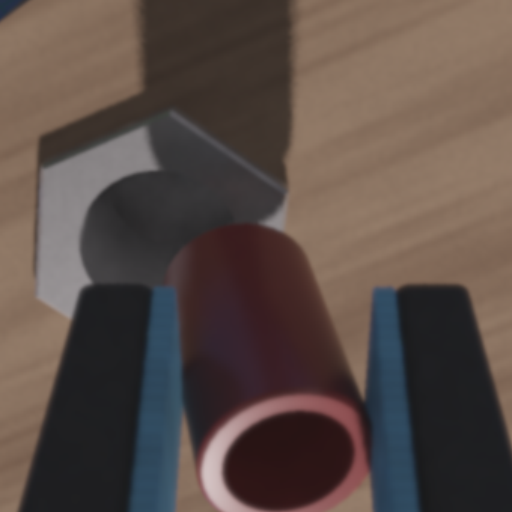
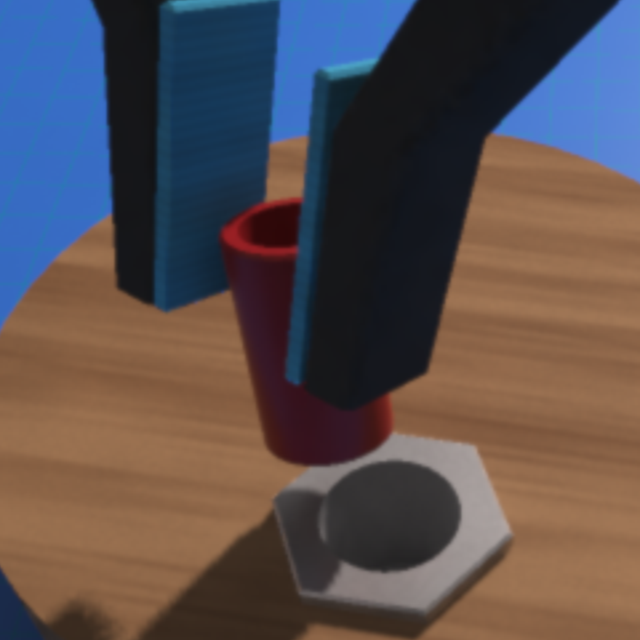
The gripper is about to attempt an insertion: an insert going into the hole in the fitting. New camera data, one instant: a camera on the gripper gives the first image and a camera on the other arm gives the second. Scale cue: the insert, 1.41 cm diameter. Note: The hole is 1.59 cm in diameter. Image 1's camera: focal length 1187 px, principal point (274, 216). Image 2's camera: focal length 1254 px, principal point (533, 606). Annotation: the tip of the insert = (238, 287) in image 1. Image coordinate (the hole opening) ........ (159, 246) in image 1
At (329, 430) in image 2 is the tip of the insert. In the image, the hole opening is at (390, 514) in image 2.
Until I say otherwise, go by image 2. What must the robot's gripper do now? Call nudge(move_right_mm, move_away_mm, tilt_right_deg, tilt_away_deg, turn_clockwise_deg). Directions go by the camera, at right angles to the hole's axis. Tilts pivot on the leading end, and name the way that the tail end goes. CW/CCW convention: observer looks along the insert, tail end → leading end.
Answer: nudge(4.9, -6.3, -1, -16, 0)
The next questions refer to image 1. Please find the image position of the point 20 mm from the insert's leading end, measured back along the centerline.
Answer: (280, 433)
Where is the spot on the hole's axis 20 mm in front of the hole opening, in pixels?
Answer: (137, 337)
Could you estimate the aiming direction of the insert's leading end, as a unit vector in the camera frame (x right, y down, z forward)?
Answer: [-0.19, -0.52, 0.83]
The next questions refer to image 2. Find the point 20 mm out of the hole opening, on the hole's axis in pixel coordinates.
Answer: (370, 388)
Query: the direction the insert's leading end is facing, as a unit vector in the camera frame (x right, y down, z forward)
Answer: [0.05, 0.76, 0.65]
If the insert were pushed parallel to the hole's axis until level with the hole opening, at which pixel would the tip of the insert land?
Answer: (339, 479)
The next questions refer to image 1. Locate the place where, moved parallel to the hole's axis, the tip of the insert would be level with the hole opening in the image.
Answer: (240, 253)
